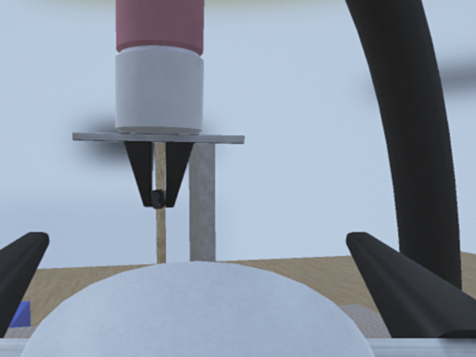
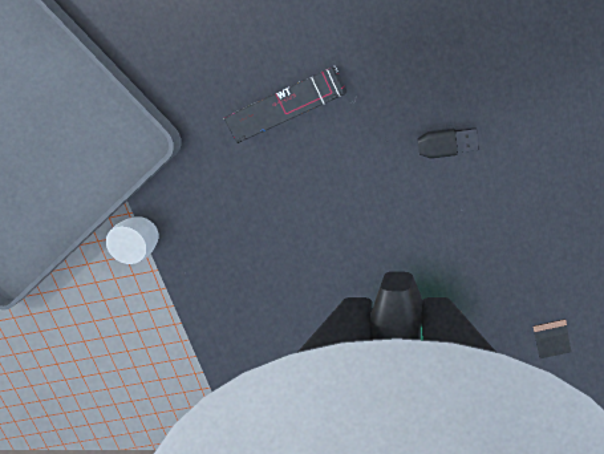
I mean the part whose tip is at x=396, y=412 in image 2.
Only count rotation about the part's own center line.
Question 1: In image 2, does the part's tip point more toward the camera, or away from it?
away

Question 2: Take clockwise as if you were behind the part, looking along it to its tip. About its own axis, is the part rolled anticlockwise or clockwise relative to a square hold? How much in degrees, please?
clockwise, 8°

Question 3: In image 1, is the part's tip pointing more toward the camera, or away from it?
toward

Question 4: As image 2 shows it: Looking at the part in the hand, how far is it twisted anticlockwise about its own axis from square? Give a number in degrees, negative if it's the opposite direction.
-8
